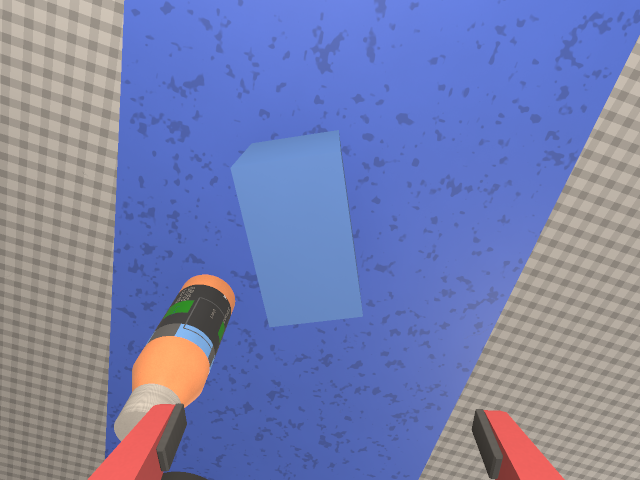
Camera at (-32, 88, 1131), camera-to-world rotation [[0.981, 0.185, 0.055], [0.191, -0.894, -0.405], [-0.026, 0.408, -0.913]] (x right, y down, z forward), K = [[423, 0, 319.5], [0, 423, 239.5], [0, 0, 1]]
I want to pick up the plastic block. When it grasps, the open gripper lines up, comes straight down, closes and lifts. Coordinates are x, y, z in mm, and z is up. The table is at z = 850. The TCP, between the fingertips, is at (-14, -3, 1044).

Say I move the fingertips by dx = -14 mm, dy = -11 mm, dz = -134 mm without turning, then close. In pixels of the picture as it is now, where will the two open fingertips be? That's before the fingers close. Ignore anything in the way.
(232, 241) and (371, 243)

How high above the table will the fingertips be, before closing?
60 mm

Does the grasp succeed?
Yes

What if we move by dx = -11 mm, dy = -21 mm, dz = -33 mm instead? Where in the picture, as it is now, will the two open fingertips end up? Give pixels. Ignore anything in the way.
(180, 378) and (397, 382)

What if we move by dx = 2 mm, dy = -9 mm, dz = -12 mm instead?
(203, 405) and (458, 410)

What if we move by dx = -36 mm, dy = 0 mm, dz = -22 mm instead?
(95, 342) and (343, 346)

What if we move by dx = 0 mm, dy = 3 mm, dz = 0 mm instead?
(186, 405) and (476, 411)

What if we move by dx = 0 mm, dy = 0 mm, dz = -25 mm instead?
(209, 354) and (449, 358)

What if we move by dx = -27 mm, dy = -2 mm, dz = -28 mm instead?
(130, 340) and (367, 343)
